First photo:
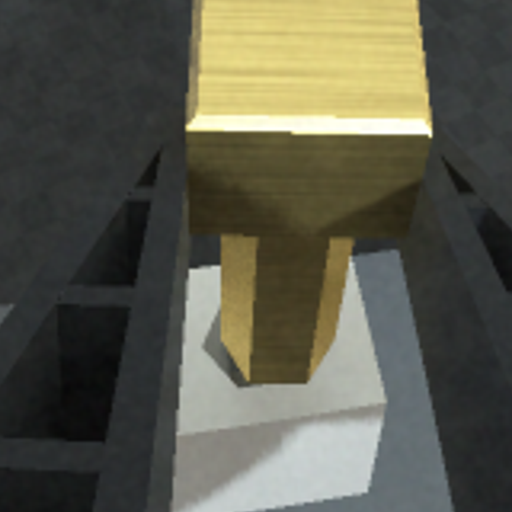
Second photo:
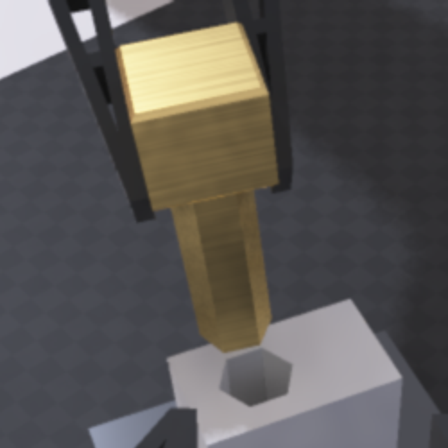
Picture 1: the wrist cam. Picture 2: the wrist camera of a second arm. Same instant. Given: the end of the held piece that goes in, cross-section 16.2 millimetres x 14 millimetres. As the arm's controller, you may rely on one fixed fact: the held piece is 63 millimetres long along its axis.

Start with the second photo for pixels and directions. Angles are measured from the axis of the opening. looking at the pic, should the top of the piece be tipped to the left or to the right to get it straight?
right

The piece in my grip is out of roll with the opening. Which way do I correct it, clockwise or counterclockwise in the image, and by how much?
Counterclockwise, by 10°.

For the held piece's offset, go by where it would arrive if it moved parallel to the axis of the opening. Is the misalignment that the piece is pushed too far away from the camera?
Yes

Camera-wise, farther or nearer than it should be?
Farther

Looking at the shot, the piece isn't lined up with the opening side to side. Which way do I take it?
Right
